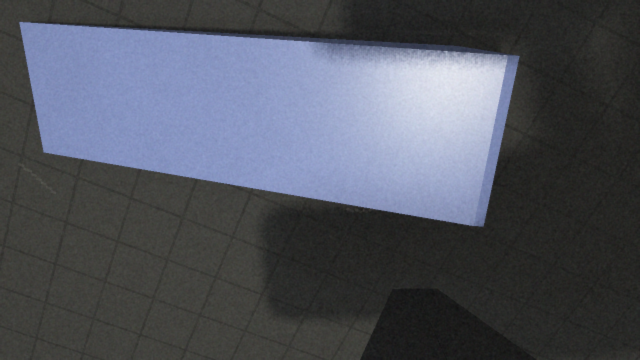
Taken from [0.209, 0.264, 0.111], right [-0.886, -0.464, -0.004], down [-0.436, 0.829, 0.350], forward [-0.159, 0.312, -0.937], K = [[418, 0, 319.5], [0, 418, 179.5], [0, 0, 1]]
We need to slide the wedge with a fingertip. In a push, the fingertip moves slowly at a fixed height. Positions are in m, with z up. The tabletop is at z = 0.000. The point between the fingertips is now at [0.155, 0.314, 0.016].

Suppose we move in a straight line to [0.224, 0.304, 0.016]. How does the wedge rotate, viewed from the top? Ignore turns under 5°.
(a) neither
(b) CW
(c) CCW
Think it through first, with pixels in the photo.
The push goes from [413, 295] to [188, 151].
In the photo, it goes mostly left.
The center of mass is at [299, 111].
The push's line passes below the center of mass.
Pushing left, below the center of mass, turns it clockwise.
Answer: b
